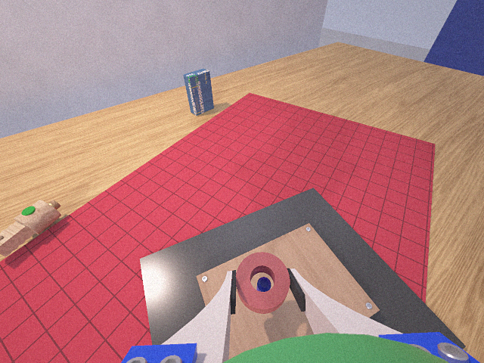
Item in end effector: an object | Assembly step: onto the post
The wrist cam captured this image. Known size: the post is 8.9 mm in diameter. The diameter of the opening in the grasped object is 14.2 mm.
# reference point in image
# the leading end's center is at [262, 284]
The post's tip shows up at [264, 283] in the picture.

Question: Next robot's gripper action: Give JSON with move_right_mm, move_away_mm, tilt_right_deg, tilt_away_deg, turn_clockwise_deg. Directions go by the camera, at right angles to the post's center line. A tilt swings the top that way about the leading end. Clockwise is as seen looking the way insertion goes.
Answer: {"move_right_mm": 1.3, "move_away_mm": 2.0, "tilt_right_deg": 1, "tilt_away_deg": 3, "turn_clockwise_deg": 0}
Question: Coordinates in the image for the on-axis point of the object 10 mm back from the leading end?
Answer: [262, 279]
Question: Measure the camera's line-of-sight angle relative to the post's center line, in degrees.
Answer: 19
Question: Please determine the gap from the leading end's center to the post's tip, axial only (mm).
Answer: 3
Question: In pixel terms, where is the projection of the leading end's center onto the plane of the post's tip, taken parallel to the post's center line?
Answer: [261, 285]
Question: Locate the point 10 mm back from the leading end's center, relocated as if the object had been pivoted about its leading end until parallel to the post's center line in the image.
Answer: [262, 278]
